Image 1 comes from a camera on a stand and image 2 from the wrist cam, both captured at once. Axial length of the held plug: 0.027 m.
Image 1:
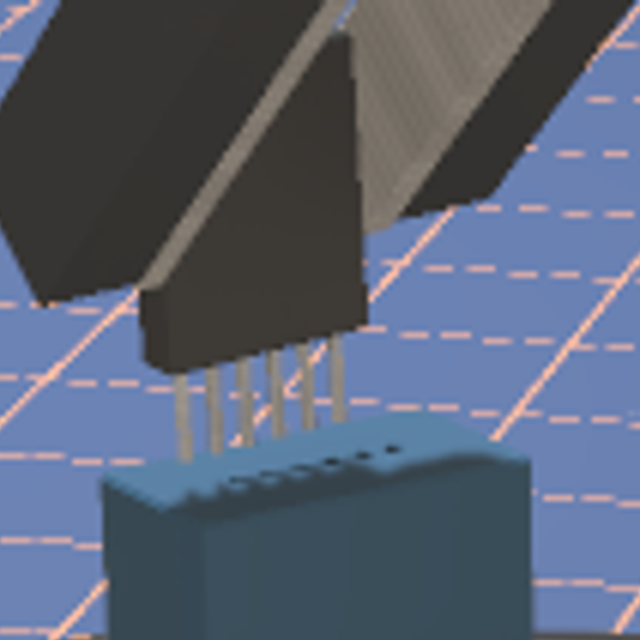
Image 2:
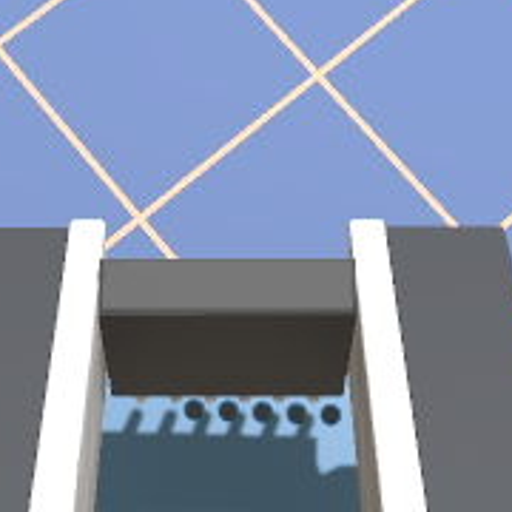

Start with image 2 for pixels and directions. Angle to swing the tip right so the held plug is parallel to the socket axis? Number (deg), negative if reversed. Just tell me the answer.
-2

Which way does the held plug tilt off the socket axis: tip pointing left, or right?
right

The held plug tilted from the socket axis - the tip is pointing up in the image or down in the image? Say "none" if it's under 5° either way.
none

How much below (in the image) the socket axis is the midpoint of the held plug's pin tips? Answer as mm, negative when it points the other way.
-0.6

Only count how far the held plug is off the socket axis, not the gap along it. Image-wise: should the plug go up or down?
Down

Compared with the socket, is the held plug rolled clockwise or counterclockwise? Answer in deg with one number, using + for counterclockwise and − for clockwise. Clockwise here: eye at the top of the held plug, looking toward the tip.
+2

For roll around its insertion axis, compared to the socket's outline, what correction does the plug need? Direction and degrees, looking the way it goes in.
Clockwise 2°

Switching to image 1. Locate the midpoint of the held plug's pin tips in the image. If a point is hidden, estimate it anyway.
(263, 440)

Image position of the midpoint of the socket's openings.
(316, 463)

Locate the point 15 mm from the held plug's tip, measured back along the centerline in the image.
(248, 226)

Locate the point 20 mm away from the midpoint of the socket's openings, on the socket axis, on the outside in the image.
(309, 178)

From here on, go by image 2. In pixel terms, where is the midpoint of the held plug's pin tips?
(227, 396)

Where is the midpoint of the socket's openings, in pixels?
(279, 413)

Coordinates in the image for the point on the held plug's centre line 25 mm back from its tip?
(227, 295)

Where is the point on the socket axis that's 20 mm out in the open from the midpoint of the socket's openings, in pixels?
(297, 339)

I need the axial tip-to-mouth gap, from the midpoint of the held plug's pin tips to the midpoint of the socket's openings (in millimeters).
2.3 mm

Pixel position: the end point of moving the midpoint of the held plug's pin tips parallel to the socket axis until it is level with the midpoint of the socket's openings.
(226, 403)

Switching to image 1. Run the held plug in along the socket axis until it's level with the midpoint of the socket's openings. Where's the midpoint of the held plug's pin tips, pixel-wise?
(264, 471)

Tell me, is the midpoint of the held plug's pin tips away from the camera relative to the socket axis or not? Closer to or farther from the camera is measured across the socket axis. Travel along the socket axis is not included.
no

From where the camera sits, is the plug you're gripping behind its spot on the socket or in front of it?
In front
